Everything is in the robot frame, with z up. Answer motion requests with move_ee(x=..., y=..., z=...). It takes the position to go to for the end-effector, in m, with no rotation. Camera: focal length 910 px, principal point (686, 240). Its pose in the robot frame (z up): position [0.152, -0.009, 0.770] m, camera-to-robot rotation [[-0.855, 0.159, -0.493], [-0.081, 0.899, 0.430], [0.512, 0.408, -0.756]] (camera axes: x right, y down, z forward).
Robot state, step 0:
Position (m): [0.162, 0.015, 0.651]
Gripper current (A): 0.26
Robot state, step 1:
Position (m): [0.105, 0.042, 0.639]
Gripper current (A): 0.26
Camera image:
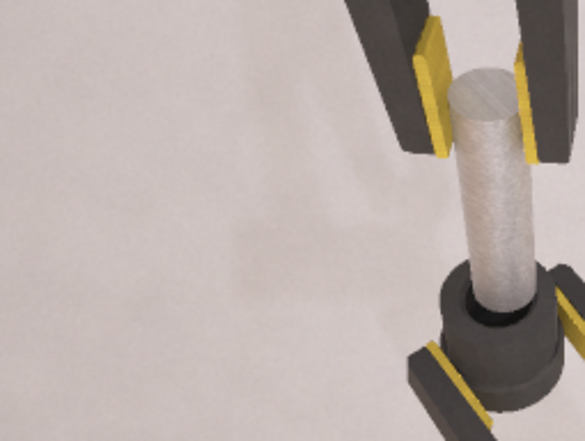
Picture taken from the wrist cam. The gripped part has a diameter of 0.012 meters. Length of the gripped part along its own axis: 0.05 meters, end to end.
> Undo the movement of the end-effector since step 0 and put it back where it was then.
move_ee(x=0.162, y=0.015, z=0.651)
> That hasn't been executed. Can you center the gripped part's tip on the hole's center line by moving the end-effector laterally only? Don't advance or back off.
move_ee(x=0.107, y=0.043, z=0.640)
